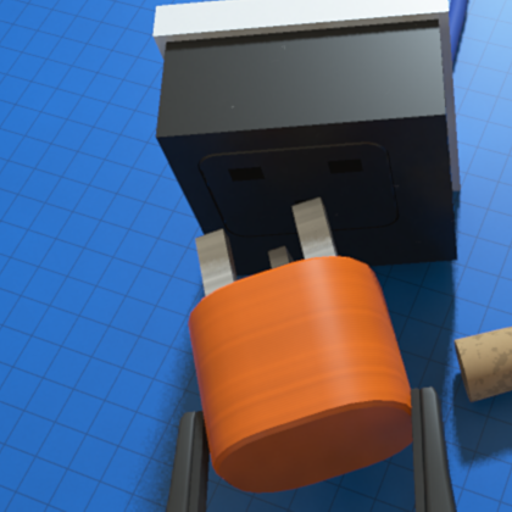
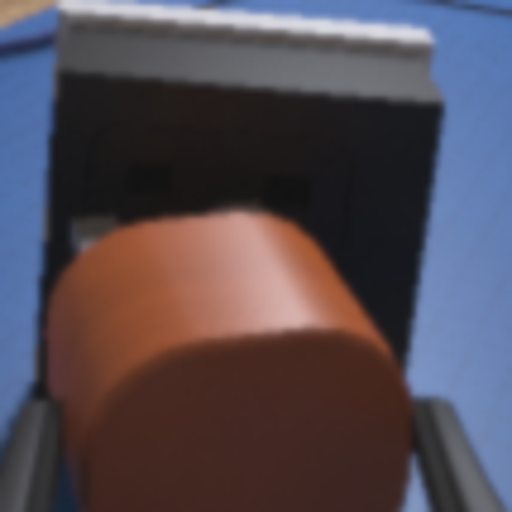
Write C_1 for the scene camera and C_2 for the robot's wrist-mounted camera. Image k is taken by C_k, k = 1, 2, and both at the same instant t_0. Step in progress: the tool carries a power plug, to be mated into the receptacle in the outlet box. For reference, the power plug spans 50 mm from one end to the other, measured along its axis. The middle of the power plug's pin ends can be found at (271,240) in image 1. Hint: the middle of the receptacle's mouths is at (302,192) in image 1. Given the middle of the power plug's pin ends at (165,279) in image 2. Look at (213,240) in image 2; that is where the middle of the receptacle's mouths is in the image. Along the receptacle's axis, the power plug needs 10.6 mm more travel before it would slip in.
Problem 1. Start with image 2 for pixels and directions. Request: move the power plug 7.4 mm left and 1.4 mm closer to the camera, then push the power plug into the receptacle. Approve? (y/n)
No. That move goes the wrong way. Swing the power plug's tail end 13° left, pivoting on its tip. Roll it 5° clockwise, as seen from its tail end. Shift the power plug 7.4 mm right and 1.4 mm closer to the camera. Then slide it straight in.
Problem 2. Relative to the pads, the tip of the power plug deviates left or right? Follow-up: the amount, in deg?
Left, 13°
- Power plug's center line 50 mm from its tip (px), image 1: (320,450)
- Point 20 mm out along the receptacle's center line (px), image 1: (301,270)
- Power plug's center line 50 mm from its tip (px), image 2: (253,474)
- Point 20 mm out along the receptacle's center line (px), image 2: (215,298)
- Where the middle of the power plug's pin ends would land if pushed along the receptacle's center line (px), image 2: (166,249)
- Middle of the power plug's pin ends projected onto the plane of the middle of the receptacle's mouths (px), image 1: (273,200)
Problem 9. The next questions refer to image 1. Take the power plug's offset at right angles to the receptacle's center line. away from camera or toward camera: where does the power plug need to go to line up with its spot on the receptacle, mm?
toward camera, 3.4 mm
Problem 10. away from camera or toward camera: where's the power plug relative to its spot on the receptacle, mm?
away from camera, 3.4 mm
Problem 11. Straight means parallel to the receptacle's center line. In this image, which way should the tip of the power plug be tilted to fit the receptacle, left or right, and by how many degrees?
Right, 13 degrees
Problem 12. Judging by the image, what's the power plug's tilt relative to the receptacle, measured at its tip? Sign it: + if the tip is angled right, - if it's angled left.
-13°
